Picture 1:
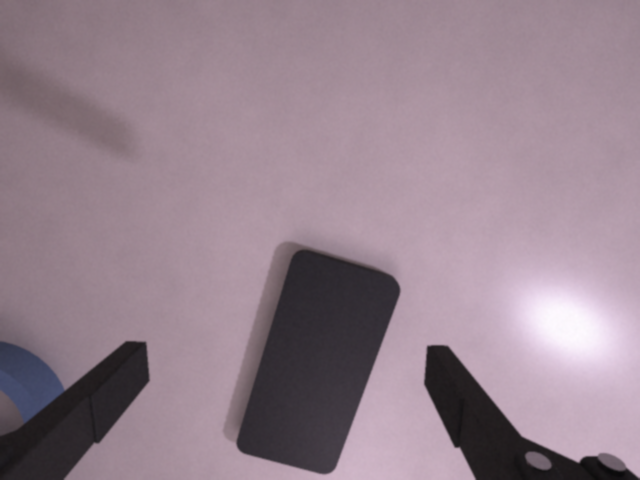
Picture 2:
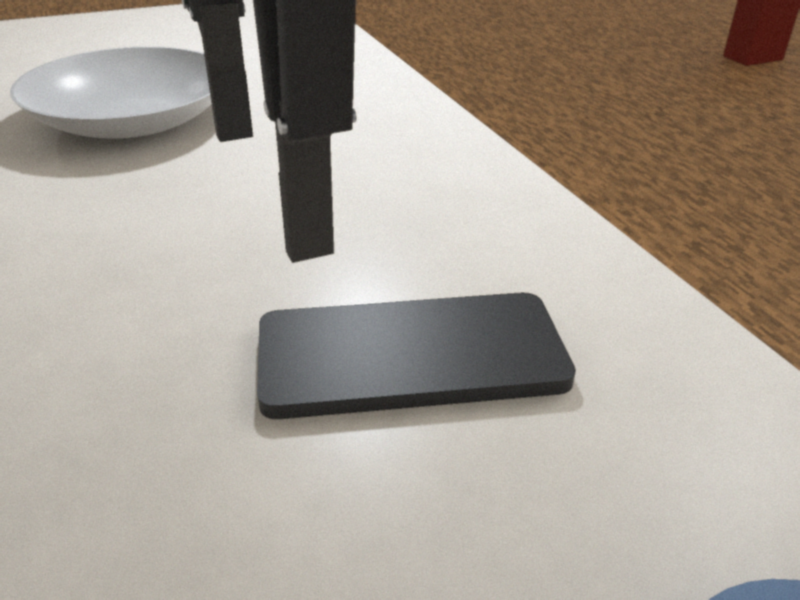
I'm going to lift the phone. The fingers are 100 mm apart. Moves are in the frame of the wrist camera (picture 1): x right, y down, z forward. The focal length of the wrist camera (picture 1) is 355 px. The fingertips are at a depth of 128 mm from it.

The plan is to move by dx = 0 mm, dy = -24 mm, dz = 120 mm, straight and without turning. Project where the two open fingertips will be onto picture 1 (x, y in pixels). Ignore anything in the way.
(231, 269) and (374, 270)

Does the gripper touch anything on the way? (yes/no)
yes
